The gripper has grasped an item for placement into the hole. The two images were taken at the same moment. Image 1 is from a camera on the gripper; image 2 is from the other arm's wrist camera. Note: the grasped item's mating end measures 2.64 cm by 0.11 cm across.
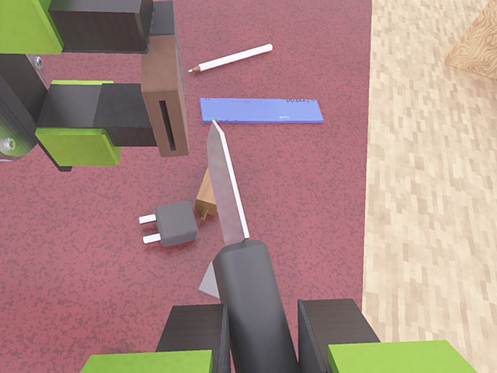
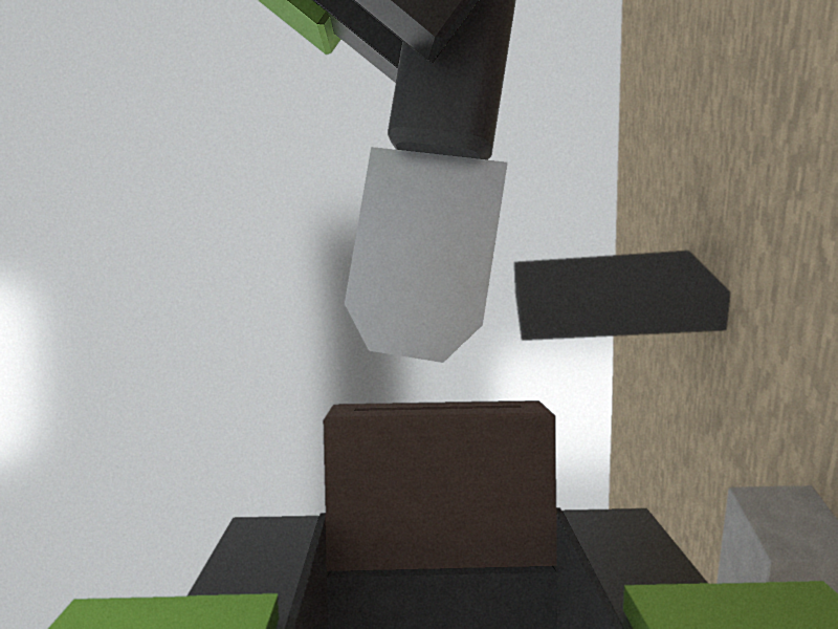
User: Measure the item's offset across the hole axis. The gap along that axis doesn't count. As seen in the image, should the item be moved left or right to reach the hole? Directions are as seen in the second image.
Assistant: Right

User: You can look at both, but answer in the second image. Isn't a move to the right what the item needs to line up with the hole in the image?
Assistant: Yes

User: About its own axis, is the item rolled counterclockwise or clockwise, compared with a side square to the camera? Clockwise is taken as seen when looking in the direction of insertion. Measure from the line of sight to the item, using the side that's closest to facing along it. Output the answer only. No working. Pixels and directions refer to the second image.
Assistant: Clockwise

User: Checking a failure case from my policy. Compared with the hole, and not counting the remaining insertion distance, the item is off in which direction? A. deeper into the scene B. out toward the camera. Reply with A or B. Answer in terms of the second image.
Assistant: A

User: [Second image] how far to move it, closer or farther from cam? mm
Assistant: closer, 13.9 mm

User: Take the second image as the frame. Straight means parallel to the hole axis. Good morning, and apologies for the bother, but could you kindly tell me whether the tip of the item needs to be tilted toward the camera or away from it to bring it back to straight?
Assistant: Away

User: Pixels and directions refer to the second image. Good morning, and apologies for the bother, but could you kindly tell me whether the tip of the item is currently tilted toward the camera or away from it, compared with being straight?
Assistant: Toward

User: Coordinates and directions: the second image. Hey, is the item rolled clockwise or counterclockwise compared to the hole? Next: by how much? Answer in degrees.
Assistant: 9° clockwise

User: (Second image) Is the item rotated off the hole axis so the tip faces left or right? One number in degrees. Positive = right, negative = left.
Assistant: -10

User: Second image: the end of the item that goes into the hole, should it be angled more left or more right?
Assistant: right

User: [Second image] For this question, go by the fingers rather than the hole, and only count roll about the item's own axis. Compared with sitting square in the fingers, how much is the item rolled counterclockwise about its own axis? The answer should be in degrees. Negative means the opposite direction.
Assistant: -13
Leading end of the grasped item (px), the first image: [210, 131]
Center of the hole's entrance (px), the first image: [168, 128]
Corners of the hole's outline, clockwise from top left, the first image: [158, 100], [165, 100], [176, 150], [171, 150]
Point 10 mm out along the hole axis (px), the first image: [169, 152]
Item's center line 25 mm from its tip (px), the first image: [226, 203]
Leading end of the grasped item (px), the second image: [405, 356]
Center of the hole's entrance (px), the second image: [438, 407]
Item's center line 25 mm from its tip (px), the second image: [427, 225]
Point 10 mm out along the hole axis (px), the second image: [437, 347]
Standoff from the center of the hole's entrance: 6.8 mm
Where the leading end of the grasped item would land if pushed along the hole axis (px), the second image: [406, 393]
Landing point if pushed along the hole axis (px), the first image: [208, 114]
